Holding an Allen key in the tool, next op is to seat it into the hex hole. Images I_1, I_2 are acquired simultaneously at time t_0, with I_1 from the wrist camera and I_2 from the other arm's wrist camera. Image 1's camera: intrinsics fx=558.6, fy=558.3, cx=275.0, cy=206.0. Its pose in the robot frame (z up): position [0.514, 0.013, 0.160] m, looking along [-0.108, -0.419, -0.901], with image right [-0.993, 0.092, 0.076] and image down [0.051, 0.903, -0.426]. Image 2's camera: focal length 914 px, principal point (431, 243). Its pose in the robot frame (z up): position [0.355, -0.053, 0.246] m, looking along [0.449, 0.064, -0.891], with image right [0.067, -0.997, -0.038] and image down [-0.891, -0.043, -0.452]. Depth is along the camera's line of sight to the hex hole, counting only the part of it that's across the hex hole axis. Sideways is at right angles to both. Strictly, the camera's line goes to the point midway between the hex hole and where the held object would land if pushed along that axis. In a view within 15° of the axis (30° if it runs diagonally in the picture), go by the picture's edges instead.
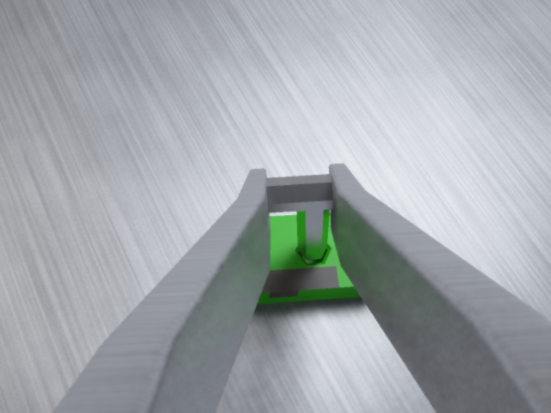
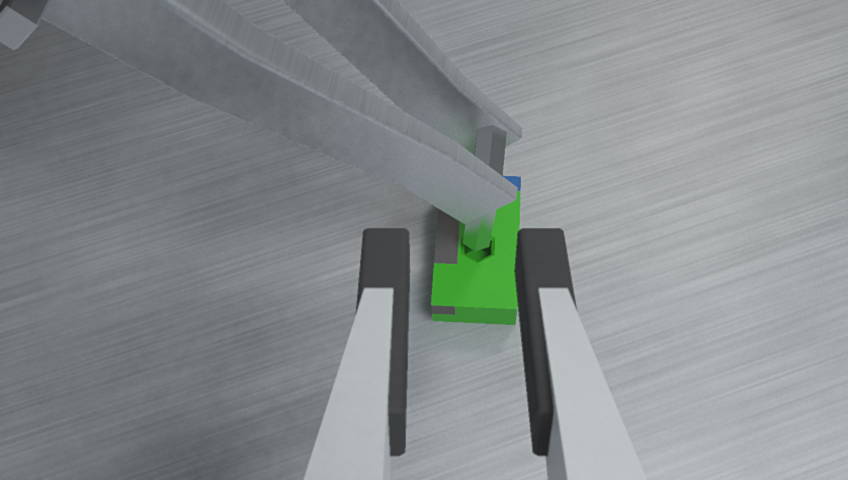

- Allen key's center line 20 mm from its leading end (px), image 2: (482, 201)

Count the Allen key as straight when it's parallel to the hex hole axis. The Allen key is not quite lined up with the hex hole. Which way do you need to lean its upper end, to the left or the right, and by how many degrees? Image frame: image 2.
To the left, 4.8°

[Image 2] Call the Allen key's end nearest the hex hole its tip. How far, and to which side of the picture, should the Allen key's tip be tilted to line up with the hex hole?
4.8° to the right
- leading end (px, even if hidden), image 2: (476, 239)
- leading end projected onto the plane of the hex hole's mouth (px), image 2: (476, 243)

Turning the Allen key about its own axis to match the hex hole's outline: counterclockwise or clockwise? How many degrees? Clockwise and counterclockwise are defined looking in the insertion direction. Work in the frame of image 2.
counterclockwise, 2.8°
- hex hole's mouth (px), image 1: (313, 249)
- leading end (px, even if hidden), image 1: (312, 248)

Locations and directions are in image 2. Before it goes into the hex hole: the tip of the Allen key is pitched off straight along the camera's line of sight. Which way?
Toward the lens

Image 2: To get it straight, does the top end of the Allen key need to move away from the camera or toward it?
Toward
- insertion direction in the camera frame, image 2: [0.04, 0.45, 0.89]
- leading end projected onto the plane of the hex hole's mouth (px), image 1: (311, 251)
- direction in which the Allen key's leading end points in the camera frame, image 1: [0.05, 0.49, 0.87]
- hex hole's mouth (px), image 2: (478, 245)
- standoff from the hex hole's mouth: 3 mm

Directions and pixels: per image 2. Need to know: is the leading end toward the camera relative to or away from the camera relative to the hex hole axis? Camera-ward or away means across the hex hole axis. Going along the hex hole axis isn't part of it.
away
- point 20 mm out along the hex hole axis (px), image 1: (322, 225)
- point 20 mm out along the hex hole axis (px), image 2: (478, 214)
